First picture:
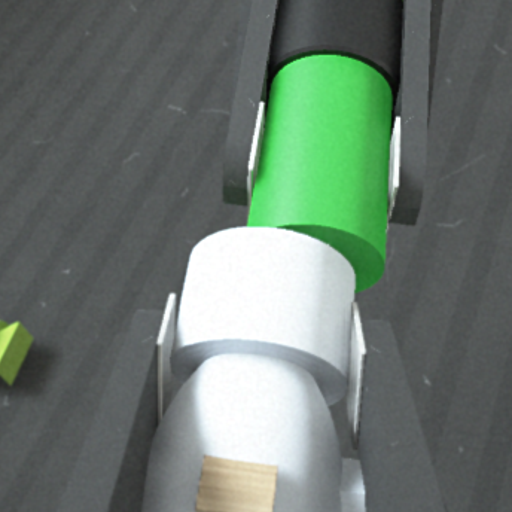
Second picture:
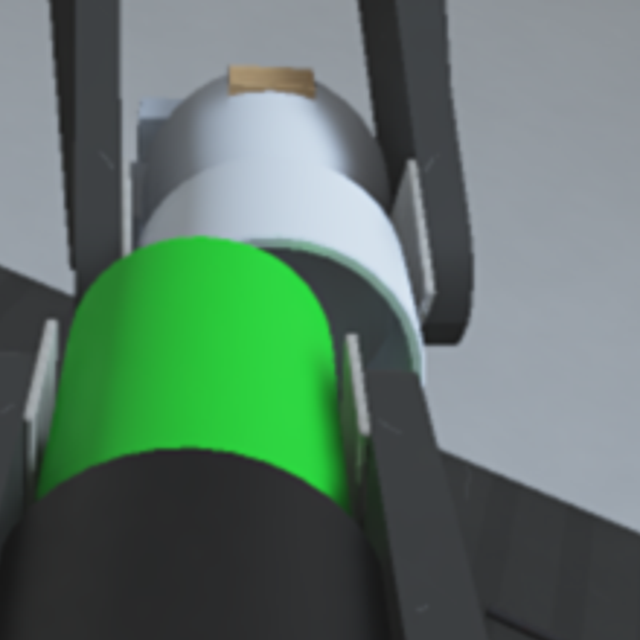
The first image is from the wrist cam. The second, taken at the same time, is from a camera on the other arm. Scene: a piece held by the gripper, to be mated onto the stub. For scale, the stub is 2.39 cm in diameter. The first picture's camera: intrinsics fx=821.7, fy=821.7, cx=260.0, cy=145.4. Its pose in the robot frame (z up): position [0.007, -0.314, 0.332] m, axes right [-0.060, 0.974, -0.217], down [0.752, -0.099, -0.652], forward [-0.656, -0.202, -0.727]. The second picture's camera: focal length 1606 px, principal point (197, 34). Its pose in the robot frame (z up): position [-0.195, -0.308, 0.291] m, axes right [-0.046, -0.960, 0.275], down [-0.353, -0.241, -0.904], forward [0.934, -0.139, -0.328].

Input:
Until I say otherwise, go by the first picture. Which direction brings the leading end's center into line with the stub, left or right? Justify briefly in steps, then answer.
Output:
Leading end at (272, 271), stub at (313, 262)
Gap along the axis ≈ 1.4 mm
Pushed straight on, it lands at (273, 264)
Its miss has a component of 39.2 px left
Scale that way ≈ 5.9 px/mm
Offset = 39.2 / 5.9 = 6.6 mm
=> right
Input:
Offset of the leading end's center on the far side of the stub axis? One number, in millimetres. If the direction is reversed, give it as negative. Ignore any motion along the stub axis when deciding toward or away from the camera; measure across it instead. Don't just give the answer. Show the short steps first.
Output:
The first picture: leading end at (272, 271), stub at (313, 262)
The second picture: leading end at (272, 375), stub at (199, 357)
Let g be the gap along the axis, d the offset away from the first picture's camera, and s the offset to the right in the first picture
s ≈ -6.6 mm
In the first picture it looks 2.3 mm out along the axis: 0.87 g + 0.5 d + 0.01 s = 2.3
In the second picture it looks -1.3 mm out along the axis: 0.48 g - 0.88 d - 0.01 s = -1.3
Solving: g = 1.4 mm, d = 2.3 mm
=> +2.3
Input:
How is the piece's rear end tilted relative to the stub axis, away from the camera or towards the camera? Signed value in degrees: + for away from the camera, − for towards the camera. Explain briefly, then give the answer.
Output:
Leading end at (272, 271)
30 mm back along its center line: (247, 449)
If it were straight, that would be at (247, 449)
The difference has a component of 0.0 px towards the camera
At about 2.15 px/mm, that's 0.0 / 2.15 = 0.0 mm
Its rear end leans asin(0.0 / 30) = 0° that way
=> 0
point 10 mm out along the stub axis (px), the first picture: (307, 316)
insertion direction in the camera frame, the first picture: [0.13, -0.78, 0.61]
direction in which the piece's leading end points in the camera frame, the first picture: [0.13, -0.78, 0.61]
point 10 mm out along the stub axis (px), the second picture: (202, 306)
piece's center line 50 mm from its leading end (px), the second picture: (263, 169)
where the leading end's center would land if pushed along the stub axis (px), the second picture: (272, 382)
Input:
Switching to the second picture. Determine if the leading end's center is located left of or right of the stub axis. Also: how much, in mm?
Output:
right, 6.6 mm
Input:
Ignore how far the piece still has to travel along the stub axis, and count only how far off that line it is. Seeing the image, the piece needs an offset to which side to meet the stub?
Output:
The left
